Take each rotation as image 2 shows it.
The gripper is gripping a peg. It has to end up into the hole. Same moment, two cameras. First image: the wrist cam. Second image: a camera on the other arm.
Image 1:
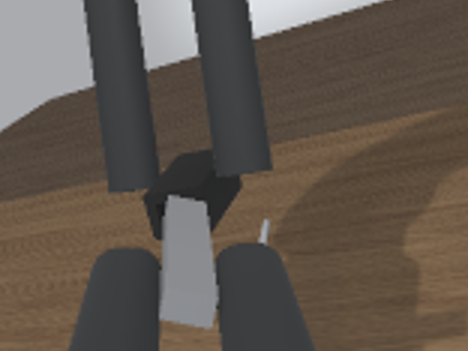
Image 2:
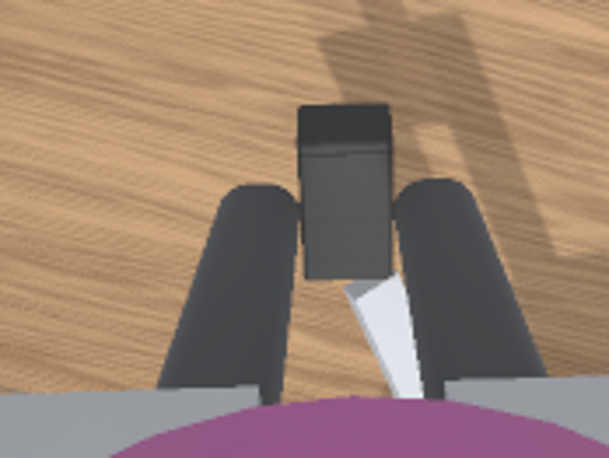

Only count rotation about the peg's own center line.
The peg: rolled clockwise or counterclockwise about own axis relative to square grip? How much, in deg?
counterclockwise, 13°
